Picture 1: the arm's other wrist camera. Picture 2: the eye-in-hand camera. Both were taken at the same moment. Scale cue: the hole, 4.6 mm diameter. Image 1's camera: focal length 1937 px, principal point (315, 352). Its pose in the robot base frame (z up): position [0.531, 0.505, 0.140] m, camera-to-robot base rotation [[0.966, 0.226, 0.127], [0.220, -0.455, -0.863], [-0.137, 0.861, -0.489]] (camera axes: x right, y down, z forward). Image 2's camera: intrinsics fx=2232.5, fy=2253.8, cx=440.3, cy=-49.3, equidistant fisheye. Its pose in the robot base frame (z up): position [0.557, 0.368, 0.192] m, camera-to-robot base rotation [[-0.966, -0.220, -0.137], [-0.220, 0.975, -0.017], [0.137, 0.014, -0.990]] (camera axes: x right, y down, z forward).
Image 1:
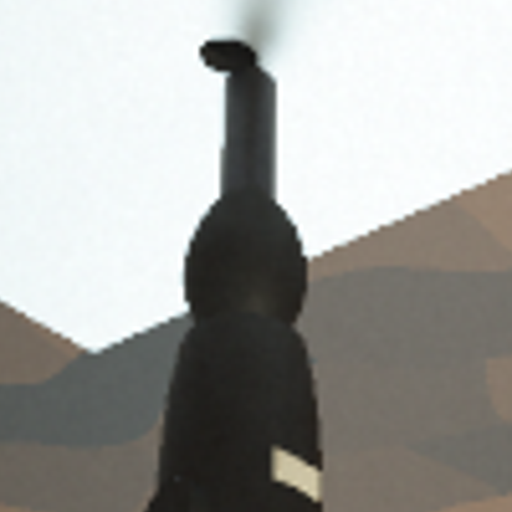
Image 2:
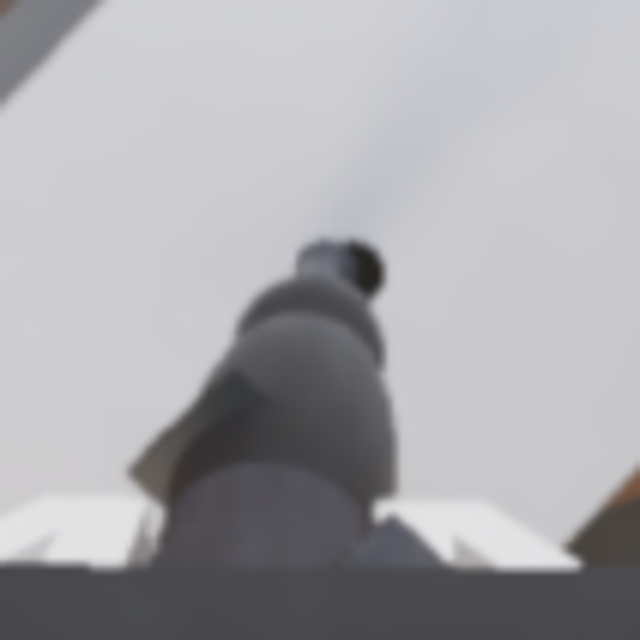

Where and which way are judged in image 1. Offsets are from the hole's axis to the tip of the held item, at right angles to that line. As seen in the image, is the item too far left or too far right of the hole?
Too far right
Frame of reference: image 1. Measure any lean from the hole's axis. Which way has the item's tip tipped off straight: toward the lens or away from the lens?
Away from the lens, by 7°.
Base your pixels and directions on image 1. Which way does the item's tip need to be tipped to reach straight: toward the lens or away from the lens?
Toward the lens, by 7°.
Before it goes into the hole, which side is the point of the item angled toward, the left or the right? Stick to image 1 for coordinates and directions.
It's angled toward the left.
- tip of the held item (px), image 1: (250, 84)
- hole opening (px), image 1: (228, 56)
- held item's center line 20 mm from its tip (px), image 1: (244, 294)
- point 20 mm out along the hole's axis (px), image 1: (183, 280)
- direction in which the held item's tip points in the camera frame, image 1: [0.00, -0.81, 0.59]
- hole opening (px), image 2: (352, 274)
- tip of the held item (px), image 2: (324, 268)
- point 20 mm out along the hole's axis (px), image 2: (387, 330)
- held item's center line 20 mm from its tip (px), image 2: (306, 364)
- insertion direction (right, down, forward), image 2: [-0.14, -0.01, 0.99]
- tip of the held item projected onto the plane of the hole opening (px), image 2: (322, 264)
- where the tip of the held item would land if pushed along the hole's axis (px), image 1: (254, 65)
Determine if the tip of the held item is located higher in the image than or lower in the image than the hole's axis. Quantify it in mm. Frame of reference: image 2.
higher, 1 mm
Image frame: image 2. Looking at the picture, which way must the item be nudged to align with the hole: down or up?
Down
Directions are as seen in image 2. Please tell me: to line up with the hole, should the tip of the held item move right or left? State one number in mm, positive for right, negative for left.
2
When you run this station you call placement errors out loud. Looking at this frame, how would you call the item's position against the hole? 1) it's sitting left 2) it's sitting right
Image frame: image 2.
1
